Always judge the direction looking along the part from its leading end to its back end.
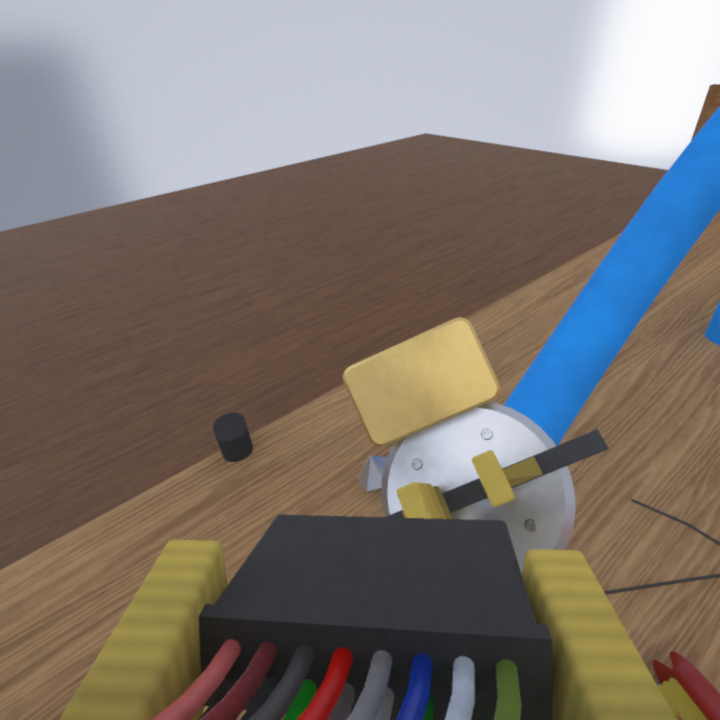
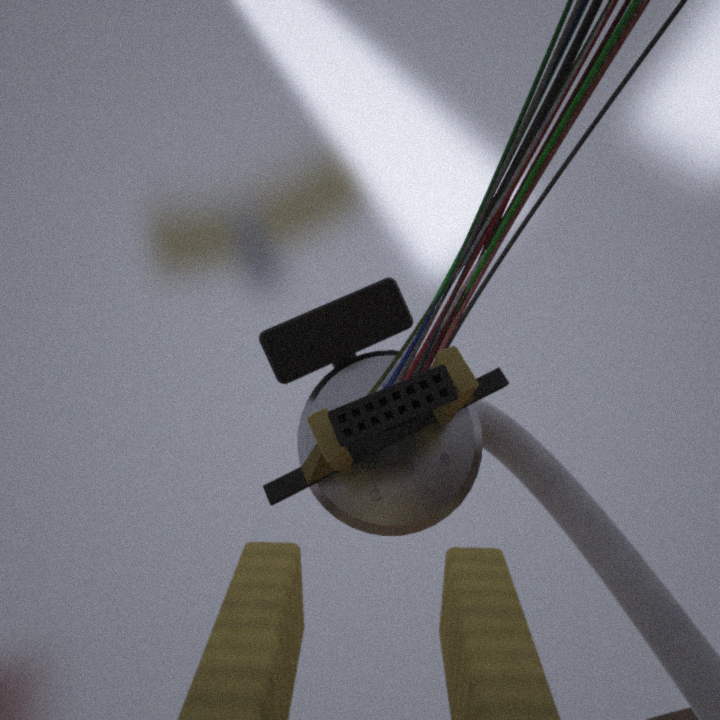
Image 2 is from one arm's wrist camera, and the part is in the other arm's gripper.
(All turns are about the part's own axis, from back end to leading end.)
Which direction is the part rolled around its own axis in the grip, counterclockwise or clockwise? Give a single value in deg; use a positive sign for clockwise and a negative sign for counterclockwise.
4
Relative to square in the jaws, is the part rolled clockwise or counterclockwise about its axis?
Clockwise
